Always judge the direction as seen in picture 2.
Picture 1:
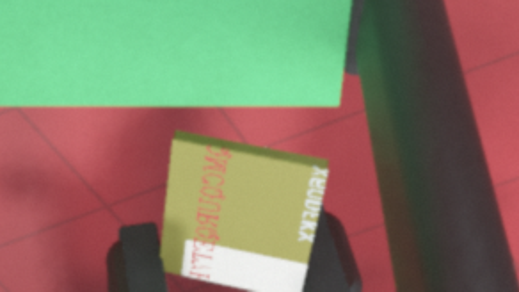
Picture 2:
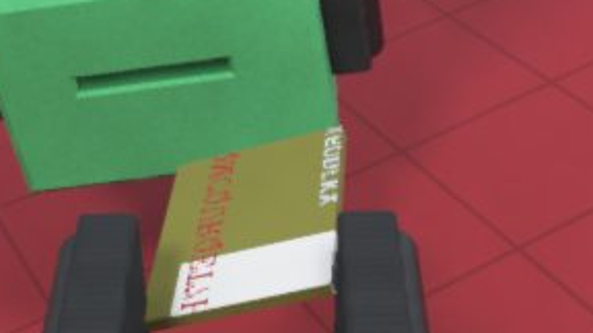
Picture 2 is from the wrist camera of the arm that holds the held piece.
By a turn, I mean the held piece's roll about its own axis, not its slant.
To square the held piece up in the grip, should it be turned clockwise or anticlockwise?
clockwise
